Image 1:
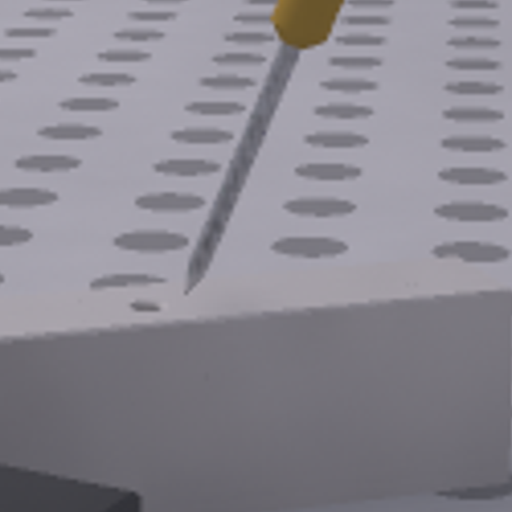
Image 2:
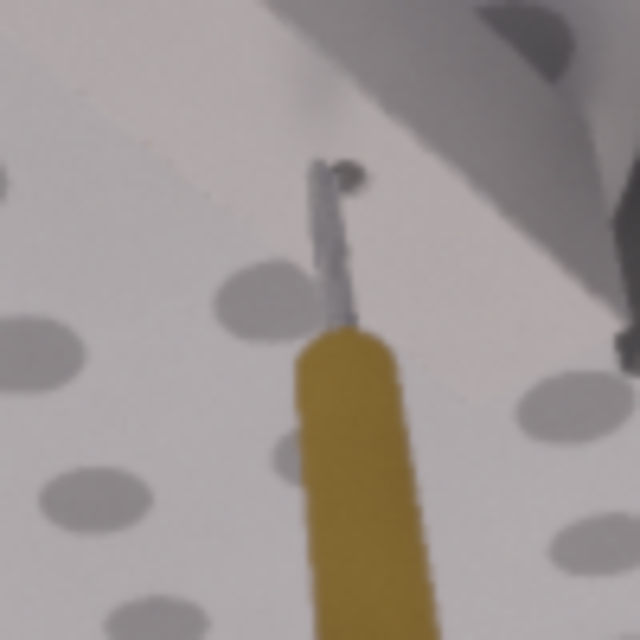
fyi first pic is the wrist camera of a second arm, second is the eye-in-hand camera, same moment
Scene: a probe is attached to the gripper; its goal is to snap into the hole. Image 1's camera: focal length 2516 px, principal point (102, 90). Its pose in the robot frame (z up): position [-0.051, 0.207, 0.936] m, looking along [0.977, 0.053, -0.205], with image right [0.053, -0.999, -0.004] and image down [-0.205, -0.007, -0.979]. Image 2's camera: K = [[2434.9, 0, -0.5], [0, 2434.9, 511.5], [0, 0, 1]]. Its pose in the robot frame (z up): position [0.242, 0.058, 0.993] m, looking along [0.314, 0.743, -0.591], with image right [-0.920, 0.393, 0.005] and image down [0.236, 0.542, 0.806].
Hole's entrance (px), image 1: (148, 305)
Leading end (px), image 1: (186, 294)
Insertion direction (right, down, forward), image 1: [0.00, 0.98, 0.21]
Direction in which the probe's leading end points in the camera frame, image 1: [-0.36, 0.89, 0.29]
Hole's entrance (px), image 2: (345, 180)
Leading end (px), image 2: (319, 158)
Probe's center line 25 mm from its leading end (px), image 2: (334, 284)
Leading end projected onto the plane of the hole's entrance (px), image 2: (318, 147)
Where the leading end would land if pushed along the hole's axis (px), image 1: (186, 303)
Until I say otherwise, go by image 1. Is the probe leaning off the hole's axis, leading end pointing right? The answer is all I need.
No
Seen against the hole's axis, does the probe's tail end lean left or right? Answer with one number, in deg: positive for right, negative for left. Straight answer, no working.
21
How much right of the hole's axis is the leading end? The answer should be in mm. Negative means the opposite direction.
5.1
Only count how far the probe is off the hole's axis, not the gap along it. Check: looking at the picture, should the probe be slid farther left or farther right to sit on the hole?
Farther left
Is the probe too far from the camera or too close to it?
Too far from the camera, by 0.9 mm.
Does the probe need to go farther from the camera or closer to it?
Closer to the camera, by 0.9 mm.
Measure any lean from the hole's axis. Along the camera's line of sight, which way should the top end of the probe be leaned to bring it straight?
Away from the camera
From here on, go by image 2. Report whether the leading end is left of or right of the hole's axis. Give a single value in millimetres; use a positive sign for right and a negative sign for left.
-2.1
